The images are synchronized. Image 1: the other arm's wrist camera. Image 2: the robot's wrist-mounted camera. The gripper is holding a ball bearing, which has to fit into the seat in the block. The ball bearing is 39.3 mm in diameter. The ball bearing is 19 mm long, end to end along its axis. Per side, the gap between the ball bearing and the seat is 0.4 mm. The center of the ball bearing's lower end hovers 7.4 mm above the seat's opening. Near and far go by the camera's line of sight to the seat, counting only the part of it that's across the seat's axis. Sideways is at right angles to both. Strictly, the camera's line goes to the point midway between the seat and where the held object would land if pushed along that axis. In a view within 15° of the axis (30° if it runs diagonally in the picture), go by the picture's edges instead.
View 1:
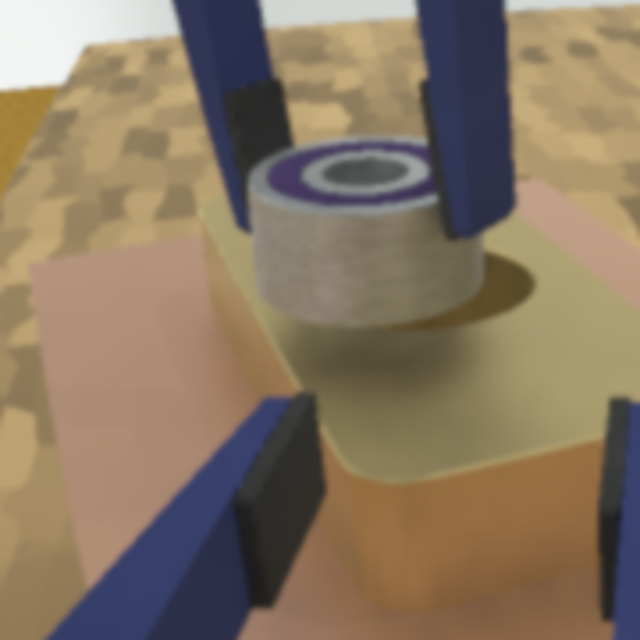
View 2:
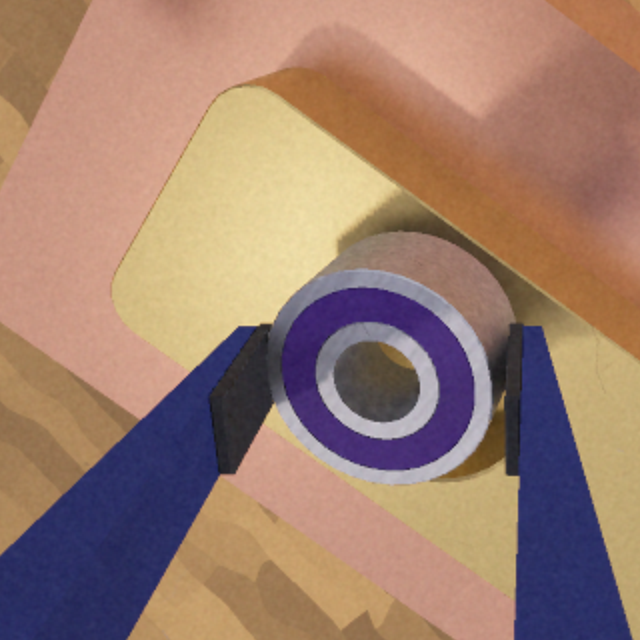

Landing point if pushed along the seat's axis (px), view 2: (424,316)
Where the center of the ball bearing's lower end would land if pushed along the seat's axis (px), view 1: (373,316)
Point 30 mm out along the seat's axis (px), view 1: (416,124)
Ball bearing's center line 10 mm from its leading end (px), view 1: (367,222)
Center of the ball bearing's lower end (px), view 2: (413,332)
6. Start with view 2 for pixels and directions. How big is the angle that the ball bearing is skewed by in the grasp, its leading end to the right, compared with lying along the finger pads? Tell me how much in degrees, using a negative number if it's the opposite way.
+11
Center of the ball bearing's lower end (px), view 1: (370,276)
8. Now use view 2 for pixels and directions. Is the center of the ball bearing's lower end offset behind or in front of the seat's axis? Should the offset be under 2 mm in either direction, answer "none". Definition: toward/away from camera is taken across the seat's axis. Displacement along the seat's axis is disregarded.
In front
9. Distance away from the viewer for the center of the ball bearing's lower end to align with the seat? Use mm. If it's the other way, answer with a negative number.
+13.9
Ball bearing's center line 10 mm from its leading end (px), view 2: (395,357)
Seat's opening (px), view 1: (425,283)
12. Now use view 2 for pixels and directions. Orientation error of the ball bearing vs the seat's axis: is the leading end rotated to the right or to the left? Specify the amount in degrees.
2° right
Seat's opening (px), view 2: (430,392)
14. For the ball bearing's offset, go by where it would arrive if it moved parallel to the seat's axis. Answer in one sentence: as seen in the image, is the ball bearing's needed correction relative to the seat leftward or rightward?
Its needed correction is rightward.
